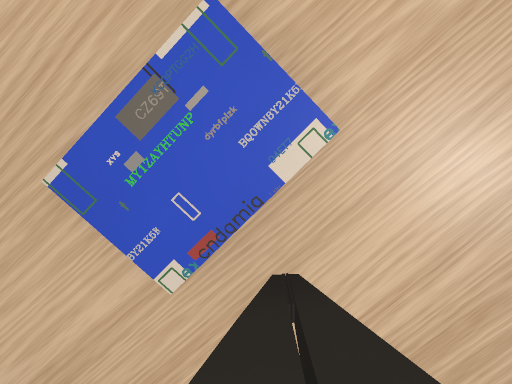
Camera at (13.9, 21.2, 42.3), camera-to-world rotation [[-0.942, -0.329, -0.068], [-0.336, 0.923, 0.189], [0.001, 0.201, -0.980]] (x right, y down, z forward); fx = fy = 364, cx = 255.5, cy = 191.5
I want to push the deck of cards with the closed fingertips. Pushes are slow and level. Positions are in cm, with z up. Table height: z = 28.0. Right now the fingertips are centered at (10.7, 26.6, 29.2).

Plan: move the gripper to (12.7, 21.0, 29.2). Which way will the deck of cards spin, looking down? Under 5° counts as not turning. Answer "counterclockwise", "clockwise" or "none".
counterclockwise
